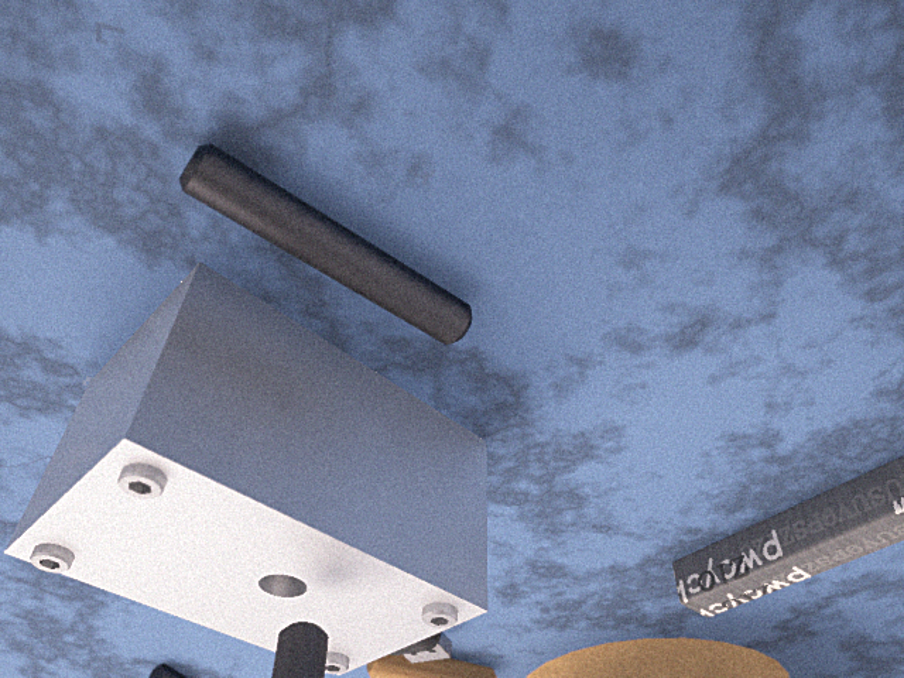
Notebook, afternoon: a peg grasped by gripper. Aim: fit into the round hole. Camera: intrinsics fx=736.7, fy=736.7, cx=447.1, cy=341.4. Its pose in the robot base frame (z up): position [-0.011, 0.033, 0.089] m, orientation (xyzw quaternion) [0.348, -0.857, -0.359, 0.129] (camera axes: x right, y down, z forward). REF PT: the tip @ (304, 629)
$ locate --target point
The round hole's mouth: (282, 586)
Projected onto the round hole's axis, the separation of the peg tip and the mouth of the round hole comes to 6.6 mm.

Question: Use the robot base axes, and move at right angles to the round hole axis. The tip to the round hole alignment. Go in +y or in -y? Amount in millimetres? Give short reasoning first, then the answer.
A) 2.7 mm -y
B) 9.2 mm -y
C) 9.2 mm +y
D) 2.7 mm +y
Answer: Move right ≈ -4.5 mm, along [-0.86, -0.51, 0.00]
Move away from the camera ≈ 0.5 mm, along [-0.51, 0.86, 0.00]
y: -4.5 × -0.51 + 0.5 × 0.86 = 2.7 mm
Final answer: D

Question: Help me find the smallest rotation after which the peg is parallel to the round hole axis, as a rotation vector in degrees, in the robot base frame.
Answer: [-2, 1, 0]

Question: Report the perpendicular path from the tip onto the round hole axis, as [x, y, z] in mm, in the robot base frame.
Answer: [3.6, 2.7, 0.0]
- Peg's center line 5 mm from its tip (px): (300, 662)
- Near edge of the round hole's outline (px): (284, 574)
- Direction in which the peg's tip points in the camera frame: [-0.01, -0.69, 0.73]
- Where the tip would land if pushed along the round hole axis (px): (311, 588)
